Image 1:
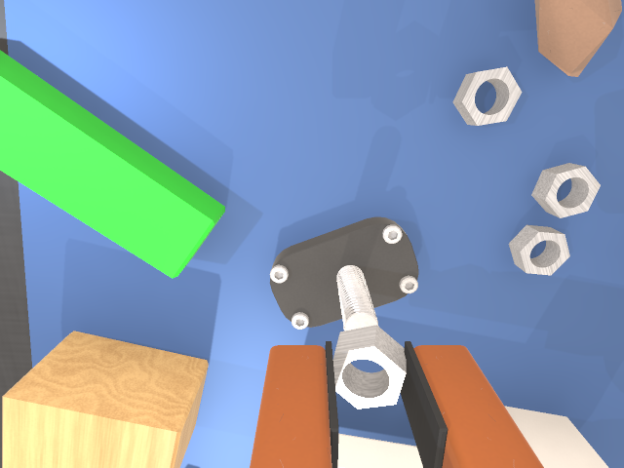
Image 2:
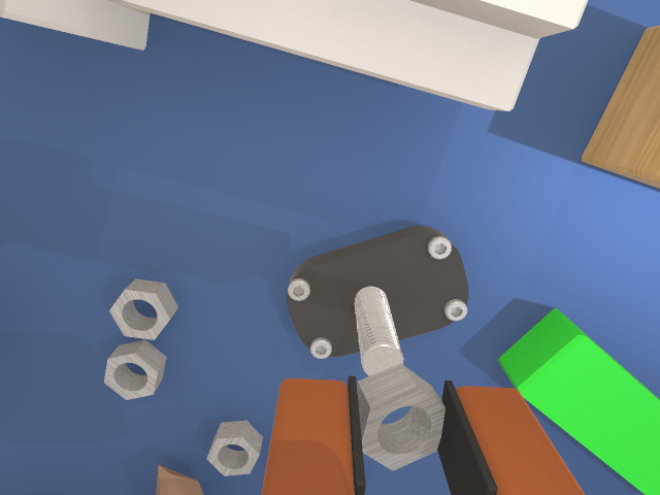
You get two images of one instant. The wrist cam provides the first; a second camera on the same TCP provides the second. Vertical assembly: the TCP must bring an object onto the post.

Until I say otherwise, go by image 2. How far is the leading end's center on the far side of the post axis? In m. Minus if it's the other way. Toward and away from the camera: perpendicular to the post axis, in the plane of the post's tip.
0.0007

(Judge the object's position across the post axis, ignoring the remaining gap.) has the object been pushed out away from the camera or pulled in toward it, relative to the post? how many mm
pushed out away from the camera, 0.7 mm

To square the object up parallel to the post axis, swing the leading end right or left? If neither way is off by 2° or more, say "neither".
right

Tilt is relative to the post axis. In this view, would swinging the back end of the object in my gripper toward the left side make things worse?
No
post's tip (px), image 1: (361, 328)
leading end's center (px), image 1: (368, 354)
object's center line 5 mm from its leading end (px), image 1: (366, 368)
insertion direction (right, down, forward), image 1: [0.00, -0.32, 0.95]
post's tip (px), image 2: (382, 363)
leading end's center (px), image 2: (389, 402)
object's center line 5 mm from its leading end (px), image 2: (398, 418)
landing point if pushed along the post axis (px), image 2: (382, 366)
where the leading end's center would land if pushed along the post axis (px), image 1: (361, 325)
